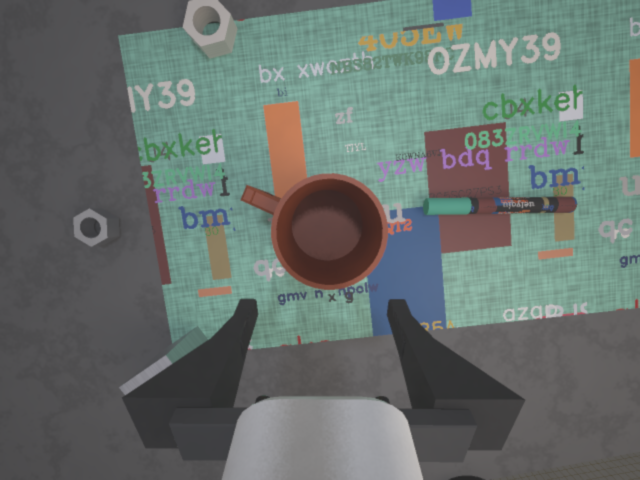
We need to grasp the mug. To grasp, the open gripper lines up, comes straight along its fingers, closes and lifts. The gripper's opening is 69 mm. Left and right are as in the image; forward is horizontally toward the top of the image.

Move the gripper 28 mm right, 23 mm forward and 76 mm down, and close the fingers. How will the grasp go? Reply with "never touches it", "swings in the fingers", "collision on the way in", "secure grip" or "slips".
collision on the way in

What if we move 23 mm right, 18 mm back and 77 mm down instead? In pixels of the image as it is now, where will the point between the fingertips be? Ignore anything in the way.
(350, 296)

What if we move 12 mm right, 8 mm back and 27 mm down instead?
(341, 305)

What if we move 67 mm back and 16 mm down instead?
(322, 404)

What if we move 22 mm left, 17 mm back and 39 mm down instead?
(290, 312)

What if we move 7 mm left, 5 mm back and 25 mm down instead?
(311, 300)

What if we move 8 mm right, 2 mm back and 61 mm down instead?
(333, 282)

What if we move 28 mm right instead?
(375, 307)

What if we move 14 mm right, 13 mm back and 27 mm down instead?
(344, 312)
